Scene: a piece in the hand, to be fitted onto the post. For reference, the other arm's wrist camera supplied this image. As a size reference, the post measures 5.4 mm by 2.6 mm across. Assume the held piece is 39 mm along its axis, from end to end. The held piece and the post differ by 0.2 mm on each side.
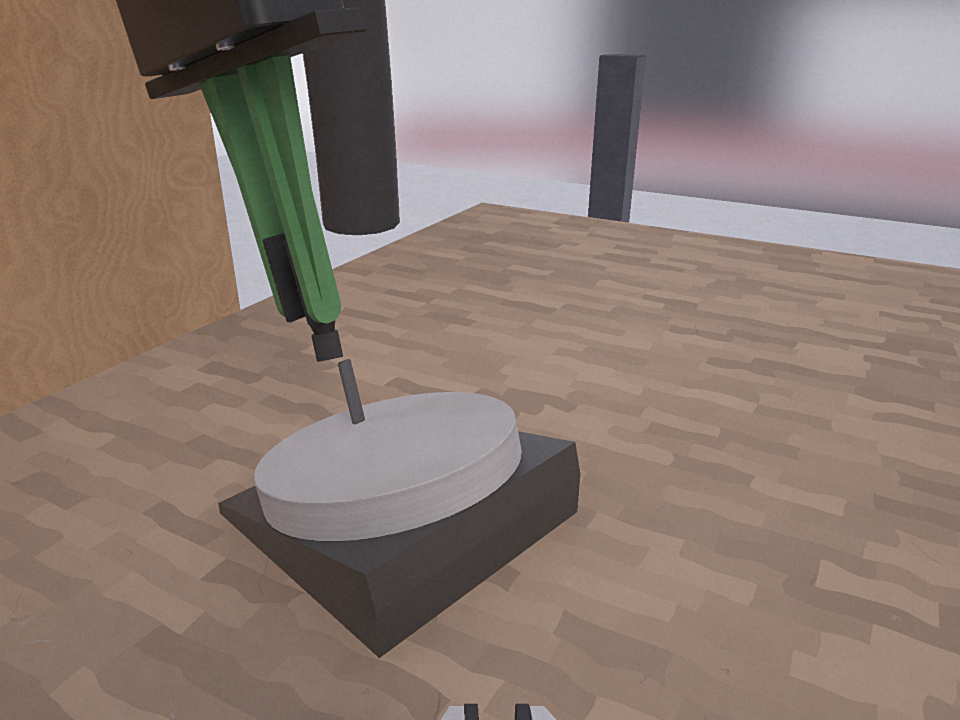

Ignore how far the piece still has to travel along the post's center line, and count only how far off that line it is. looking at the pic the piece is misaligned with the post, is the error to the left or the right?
to the left
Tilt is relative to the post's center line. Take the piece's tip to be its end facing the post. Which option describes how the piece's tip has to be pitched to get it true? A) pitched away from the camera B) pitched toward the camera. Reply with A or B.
A
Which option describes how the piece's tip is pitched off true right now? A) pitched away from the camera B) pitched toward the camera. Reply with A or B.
B
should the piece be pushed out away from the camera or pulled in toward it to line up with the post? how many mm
pushed out away from the camera, 2.9 mm
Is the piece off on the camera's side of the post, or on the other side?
the camera's side
